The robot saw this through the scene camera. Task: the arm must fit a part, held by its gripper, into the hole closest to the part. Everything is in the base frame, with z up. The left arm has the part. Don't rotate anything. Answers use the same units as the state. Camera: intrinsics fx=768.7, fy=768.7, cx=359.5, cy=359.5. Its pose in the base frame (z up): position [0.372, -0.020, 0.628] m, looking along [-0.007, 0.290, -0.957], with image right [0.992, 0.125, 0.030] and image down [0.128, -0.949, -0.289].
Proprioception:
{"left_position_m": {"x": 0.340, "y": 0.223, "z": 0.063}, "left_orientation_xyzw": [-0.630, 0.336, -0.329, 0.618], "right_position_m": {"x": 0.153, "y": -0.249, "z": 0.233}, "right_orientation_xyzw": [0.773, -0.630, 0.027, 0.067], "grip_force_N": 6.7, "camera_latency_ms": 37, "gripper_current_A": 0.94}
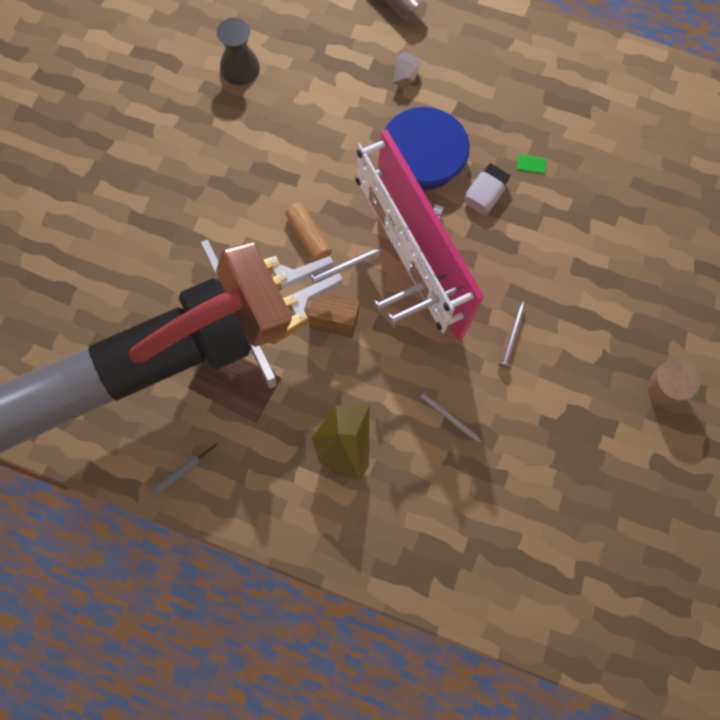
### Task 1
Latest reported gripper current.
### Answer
0.94 A

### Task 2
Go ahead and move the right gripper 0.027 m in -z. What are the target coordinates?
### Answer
{"x": 0.153, "y": -0.249, "z": 0.206}
